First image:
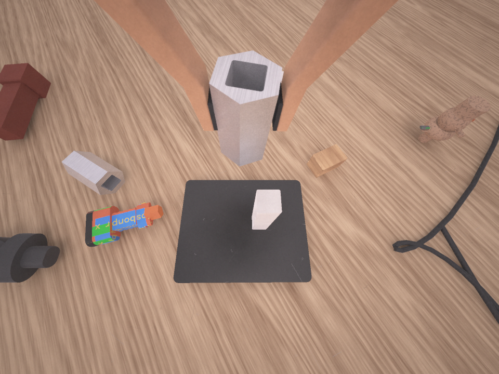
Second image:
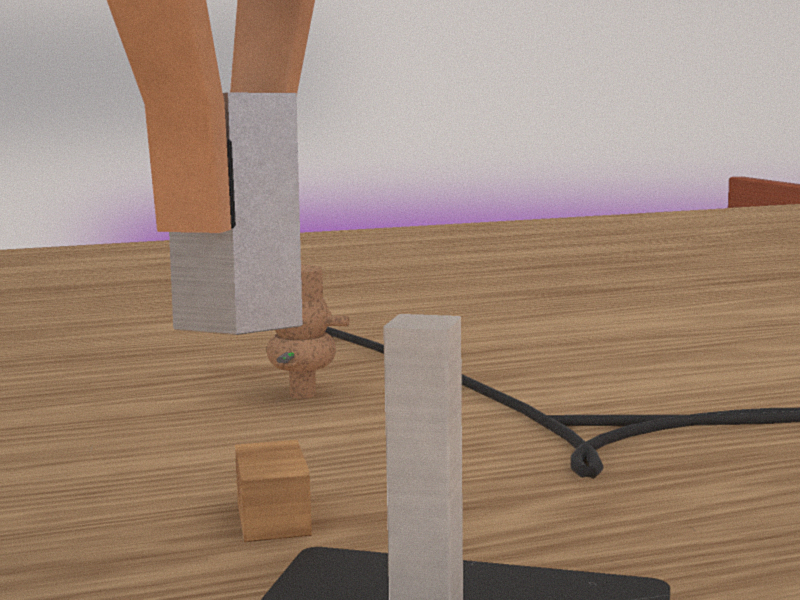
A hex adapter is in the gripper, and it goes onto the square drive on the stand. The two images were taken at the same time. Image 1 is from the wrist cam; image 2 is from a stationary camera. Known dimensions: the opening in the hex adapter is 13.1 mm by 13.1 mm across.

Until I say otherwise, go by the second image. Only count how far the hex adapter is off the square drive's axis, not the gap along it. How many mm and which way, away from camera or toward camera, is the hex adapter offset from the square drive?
2.4 mm toward the camera.
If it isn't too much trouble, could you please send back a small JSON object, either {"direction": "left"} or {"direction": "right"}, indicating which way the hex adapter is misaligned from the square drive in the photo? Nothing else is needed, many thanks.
{"direction": "left"}
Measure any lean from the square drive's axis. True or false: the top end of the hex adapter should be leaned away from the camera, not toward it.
False
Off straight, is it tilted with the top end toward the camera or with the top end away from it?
Top away
